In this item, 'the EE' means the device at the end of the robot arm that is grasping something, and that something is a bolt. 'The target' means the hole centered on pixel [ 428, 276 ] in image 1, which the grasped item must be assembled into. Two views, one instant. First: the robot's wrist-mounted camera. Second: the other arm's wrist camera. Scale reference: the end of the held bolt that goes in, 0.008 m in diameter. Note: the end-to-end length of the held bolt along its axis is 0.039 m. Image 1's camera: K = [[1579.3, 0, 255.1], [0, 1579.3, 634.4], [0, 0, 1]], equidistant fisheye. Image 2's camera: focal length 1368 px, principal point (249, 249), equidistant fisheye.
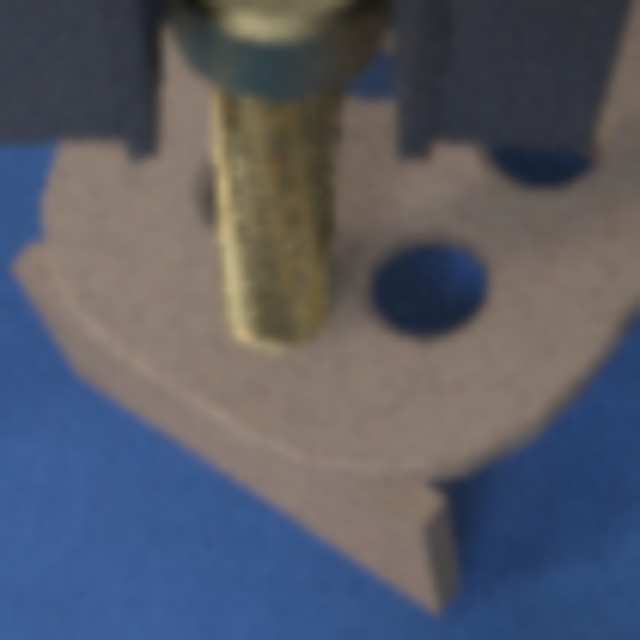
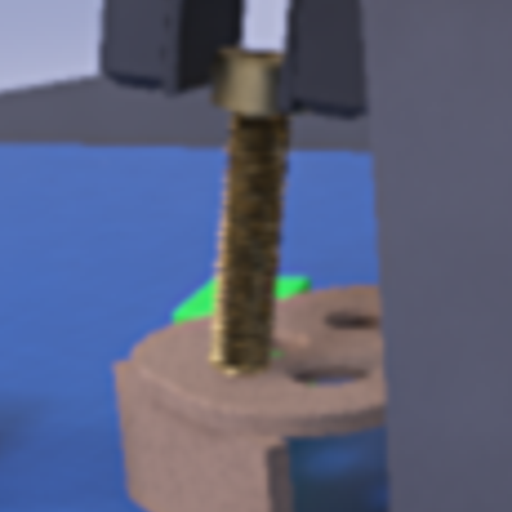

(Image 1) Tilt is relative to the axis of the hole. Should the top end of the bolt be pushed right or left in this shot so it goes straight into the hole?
Left.
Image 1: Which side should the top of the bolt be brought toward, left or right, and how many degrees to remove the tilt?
Left, 9°
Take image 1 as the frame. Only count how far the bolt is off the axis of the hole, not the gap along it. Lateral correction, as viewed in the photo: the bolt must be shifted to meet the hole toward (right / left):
Right
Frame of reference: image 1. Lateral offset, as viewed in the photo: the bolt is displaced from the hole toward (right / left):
Left
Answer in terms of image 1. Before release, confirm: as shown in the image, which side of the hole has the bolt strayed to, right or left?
Left
